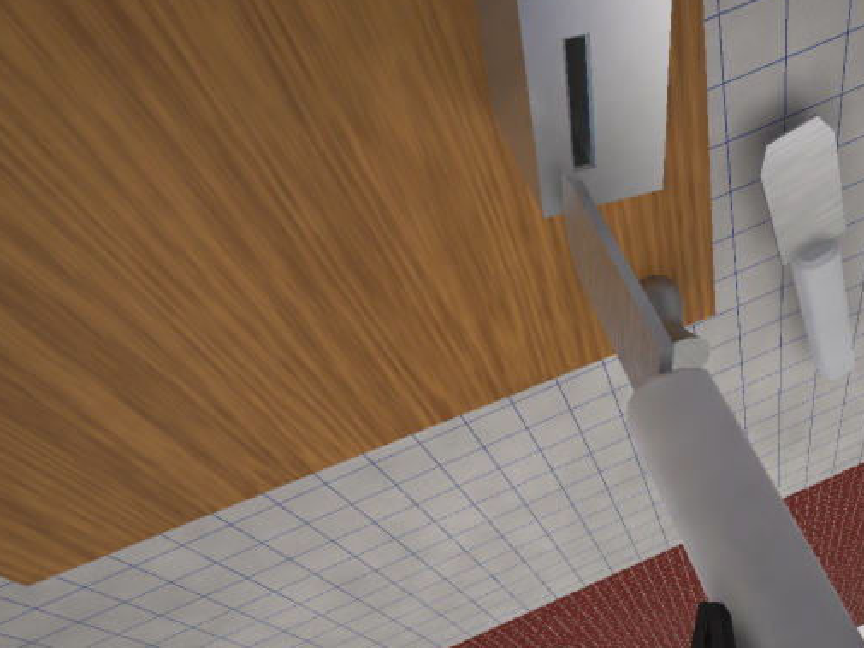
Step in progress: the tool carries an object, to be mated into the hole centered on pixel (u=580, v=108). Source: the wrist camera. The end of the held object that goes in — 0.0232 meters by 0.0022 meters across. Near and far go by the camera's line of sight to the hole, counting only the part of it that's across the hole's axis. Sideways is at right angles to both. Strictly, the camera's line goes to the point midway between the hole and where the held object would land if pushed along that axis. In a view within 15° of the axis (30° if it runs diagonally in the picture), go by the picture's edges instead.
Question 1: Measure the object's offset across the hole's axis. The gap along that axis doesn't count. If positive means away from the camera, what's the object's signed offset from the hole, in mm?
+15.8 mm

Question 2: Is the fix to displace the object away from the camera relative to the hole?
No

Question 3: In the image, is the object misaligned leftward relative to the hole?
Yes

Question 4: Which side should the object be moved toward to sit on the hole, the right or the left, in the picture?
right

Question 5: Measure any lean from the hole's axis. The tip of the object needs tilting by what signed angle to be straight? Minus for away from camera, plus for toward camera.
-1.6°

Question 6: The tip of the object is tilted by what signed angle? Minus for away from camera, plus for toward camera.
+1.6°

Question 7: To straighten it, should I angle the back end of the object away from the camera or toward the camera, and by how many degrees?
Toward the camera, 1.6 degrees
